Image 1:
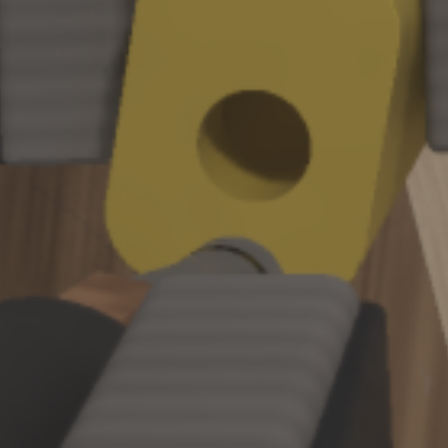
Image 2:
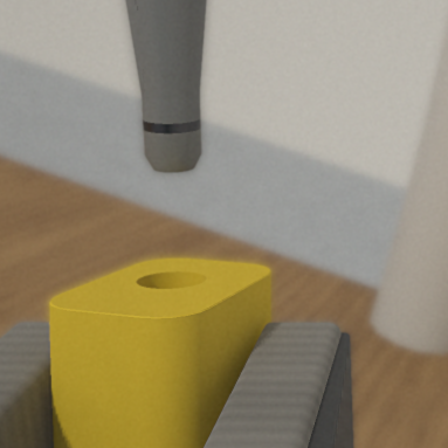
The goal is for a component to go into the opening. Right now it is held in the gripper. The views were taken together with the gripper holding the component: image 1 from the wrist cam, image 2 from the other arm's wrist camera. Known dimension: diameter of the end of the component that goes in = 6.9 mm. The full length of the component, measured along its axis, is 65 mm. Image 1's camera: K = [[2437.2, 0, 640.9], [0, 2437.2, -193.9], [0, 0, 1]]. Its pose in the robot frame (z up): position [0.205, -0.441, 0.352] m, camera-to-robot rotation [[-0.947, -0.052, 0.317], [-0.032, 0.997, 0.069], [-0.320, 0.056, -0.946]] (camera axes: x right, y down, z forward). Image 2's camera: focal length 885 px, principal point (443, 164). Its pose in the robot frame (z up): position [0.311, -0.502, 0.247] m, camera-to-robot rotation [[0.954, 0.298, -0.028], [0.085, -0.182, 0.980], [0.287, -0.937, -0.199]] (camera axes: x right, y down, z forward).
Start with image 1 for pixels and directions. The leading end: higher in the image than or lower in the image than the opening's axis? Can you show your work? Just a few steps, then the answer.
Leading end at (239, 285), opening at (254, 145)
Gap along the axis ≈ 12.4 mm
Pushed straight in, it lands at (278, 227)
Its miss has a component of 81.2 px toward the bottom of the picture
Scale that way ≈ 14.22 px/mm
Offset = 81.2 / 14.22 = 5.7 mm
Final answer: lower
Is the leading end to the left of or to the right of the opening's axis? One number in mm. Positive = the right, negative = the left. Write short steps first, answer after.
Leading end at (239, 285), opening at (254, 145)
Gap along the axis ≈ 12.4 mm
Pushed straight in, it lands at (278, 227)
Its miss has a component of 22.8 px to the right
Scale that way ≈ 14.48 px/mm
Offset = 22.8 / 14.48 = 1.6 mm
Final answer: 1.6
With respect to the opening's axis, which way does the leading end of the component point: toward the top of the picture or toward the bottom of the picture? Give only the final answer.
down
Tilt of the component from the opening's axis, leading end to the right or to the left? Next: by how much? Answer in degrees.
right, 1°
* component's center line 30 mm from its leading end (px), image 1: (102, 401)
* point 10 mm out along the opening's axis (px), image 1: (221, 187)
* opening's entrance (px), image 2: (171, 279)
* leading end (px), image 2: (174, 168)
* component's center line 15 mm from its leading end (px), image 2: (168, 45)
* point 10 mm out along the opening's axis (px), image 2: (170, 195)
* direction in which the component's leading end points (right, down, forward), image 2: [-0.03, 0.97, 0.25]
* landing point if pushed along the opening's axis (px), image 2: (175, 267)
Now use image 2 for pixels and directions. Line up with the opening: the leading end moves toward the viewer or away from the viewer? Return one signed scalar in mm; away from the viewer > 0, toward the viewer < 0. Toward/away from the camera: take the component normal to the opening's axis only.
-5.9
